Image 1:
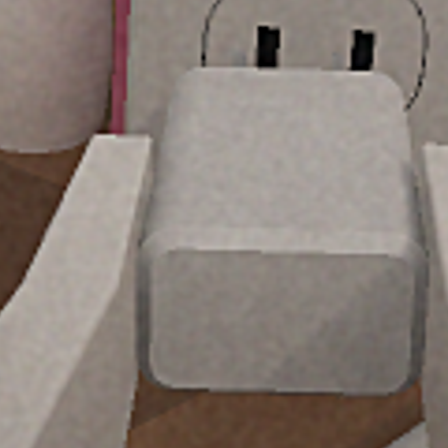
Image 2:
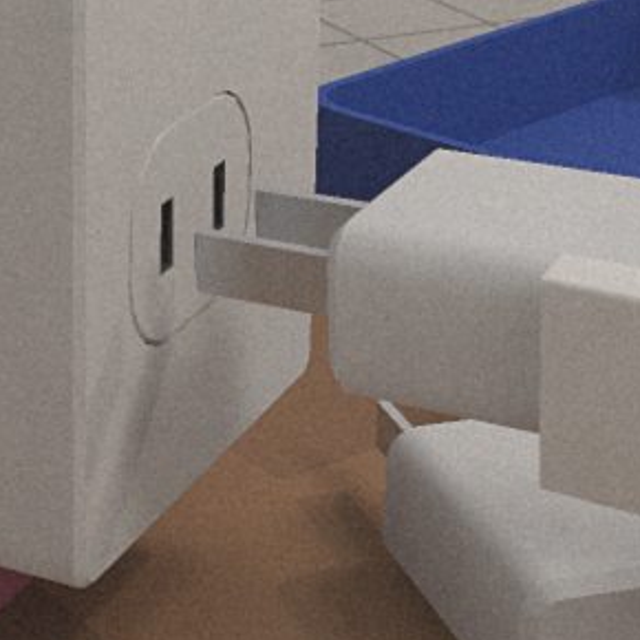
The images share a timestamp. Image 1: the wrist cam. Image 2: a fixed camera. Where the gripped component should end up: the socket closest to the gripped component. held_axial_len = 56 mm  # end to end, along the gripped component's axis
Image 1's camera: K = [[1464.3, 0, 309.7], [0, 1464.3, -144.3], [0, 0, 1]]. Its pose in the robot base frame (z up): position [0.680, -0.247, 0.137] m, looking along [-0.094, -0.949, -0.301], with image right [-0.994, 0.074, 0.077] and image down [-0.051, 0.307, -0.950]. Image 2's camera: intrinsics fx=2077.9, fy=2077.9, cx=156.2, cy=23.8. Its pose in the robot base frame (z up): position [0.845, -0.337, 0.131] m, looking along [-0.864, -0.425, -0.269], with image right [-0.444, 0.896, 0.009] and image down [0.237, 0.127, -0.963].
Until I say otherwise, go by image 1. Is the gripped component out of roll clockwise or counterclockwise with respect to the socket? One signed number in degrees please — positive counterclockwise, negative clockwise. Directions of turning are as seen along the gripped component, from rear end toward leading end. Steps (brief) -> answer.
Across its leading end, its midline runs from [234, 71] to [343, 74]
Matched to the socket, that would run from [234, 69] to [343, 76]
So it's rolled about 2° counterclockwise
So: 2
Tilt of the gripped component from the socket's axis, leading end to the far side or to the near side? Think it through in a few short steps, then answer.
If it were straight, the gripped component would be seen about 27° from end-on
It's seen about 24° from end-on
Its rear end leans 27 - 24 = 3° to the near side, so its leading end points to the far side
So: far side
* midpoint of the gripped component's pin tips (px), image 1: [288, 73]
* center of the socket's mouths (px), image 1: [314, 55]
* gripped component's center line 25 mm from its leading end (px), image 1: [286, 163]
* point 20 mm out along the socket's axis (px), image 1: [327, 128]
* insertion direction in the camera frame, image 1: [-0.07, -0.31, 0.95]
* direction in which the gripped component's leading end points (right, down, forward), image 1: [0.00, -0.27, 0.96]
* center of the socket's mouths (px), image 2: [193, 216]
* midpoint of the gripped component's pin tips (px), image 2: [227, 236]
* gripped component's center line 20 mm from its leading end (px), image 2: [407, 269]
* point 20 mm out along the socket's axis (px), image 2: [372, 249]
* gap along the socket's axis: 5.7 mm
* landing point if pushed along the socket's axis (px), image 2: [177, 227]
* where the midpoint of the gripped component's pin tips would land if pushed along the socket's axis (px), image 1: [286, 54]
